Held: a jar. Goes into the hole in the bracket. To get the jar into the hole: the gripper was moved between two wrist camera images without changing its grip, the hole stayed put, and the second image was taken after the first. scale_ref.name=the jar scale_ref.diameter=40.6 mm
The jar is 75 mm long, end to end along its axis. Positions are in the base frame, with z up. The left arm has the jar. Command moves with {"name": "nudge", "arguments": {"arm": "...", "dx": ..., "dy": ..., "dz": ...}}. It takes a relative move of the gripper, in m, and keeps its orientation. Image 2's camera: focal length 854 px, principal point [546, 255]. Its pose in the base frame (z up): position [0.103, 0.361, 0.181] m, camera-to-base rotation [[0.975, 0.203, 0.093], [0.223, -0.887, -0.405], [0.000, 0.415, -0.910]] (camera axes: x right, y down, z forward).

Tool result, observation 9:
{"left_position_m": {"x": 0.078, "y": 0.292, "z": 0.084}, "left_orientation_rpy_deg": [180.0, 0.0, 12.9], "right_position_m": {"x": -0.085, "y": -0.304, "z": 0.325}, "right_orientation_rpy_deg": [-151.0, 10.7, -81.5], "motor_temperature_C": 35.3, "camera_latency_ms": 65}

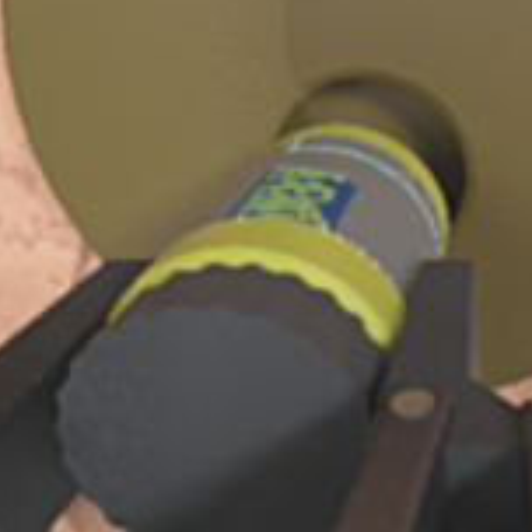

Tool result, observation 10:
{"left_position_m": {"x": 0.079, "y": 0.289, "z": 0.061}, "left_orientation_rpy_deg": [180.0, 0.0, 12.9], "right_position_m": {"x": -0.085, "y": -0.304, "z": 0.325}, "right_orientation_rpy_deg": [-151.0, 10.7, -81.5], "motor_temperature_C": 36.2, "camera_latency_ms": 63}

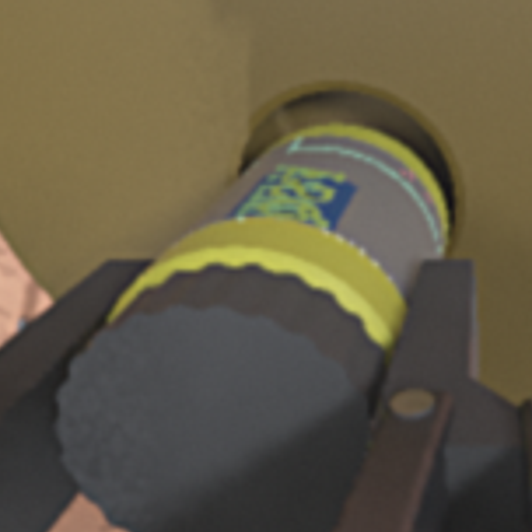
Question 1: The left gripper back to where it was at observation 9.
{"name": "nudge", "arguments": {"arm": "left", "dx": -0.001, "dy": 0.003, "dz": 0.023}}
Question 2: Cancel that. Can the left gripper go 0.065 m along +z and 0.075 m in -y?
{"name": "nudge", "arguments": {"arm": "left", "dx": 0.000, "dy": -0.075, "dz": 0.065}}
